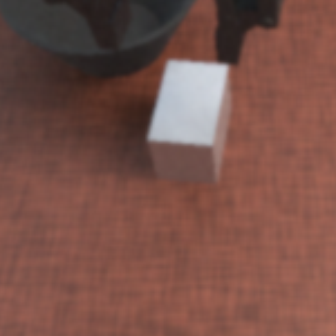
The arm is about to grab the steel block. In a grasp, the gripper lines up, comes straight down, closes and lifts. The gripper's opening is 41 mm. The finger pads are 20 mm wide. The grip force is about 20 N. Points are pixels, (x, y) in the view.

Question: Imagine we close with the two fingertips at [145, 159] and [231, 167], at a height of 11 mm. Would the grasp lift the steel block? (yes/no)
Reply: yes
